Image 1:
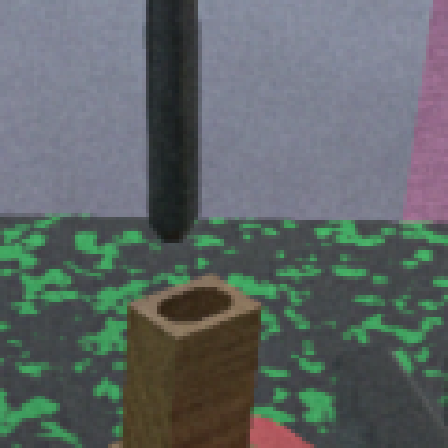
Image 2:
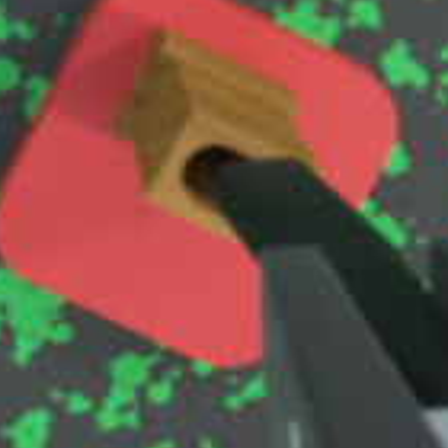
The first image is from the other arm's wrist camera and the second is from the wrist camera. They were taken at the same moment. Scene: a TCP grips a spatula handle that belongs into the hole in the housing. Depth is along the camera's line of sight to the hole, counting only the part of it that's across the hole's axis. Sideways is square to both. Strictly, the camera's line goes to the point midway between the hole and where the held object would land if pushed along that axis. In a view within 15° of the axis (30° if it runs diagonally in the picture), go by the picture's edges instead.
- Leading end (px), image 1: (175, 235)
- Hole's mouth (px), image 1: (195, 304)
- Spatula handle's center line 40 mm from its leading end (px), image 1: (172, 43)
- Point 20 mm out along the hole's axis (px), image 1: (201, 217)
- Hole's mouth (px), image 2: (234, 187)
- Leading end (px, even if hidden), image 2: (256, 180)
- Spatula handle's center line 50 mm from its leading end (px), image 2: (352, 286)
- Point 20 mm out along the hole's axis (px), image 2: (253, 234)
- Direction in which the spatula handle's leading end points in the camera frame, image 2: [-0.04, -0.15, 0.99]
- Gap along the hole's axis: 14.0 mm
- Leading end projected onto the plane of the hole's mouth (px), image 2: (243, 150)
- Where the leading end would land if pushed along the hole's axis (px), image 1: (171, 294)
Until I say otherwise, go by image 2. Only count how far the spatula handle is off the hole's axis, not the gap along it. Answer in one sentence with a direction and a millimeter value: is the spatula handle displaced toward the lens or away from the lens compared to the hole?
It is displaced 4.9 mm toward the lens.
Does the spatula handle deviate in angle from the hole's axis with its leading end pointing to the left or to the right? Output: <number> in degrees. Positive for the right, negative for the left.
-5
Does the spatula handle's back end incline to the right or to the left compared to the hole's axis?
Right
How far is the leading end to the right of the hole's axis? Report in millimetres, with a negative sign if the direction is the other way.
3.3
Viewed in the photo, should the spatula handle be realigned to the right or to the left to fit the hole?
Left
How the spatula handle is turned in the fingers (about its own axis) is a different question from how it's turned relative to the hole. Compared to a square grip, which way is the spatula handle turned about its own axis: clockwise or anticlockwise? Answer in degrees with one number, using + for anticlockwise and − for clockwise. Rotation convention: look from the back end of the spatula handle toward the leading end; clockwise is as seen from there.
0
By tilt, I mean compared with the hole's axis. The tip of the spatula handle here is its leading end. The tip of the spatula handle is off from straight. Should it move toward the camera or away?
toward
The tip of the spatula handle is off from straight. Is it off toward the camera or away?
away
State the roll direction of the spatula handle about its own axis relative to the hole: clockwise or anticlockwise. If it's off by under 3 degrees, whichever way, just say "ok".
Anticlockwise
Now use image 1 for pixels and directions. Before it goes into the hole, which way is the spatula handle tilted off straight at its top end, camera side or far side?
Far side
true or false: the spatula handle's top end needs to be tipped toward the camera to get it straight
true
